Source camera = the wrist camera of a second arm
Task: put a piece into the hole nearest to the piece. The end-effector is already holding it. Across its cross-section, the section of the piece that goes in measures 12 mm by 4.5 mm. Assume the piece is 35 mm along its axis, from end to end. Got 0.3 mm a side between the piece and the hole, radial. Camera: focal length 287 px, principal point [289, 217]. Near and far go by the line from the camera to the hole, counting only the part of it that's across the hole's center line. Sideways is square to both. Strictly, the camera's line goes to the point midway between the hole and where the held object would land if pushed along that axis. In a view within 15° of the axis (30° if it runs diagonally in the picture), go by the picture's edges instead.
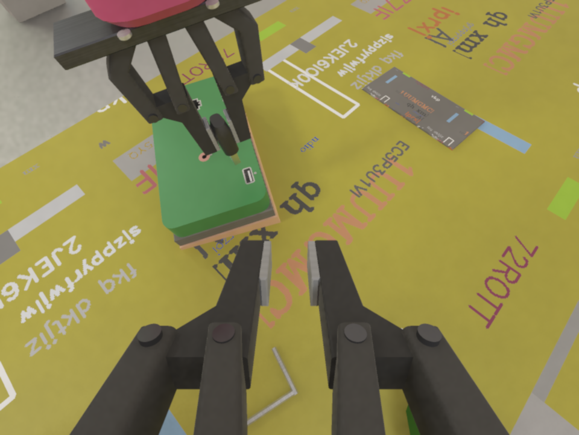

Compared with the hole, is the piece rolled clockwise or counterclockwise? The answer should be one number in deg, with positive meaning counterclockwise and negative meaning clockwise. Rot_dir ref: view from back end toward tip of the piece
13

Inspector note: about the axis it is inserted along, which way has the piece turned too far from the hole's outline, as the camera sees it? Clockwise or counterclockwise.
counterclockwise

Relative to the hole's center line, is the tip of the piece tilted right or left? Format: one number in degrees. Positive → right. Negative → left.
0

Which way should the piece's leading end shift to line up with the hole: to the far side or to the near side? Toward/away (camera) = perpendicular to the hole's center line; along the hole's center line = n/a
near side

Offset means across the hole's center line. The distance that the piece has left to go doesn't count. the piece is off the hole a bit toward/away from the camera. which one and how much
away, 5.0 mm

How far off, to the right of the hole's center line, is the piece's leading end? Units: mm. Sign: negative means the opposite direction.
-4.1

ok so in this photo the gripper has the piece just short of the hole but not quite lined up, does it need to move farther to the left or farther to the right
farther to the right

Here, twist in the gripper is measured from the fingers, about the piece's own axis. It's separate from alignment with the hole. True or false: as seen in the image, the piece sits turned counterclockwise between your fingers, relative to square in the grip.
True

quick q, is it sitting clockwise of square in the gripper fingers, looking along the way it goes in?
no

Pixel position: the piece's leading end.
[234, 158]

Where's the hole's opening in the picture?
[248, 175]

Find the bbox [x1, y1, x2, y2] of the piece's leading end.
[228, 151, 241, 165]

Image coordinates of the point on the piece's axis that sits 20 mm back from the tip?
[225, 138]

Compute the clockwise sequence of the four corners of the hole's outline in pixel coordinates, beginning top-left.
[243, 169], [249, 167], [253, 181], [247, 183]

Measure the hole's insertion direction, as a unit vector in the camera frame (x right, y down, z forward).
[0.11, 0.43, 0.89]

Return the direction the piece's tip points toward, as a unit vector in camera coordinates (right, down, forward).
[0.12, 0.44, 0.89]

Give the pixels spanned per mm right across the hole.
1.4

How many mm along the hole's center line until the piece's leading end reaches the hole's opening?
17.1 mm

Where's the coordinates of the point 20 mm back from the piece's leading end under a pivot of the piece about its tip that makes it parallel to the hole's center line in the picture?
[225, 138]

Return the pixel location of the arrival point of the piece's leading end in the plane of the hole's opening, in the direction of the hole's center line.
[241, 172]
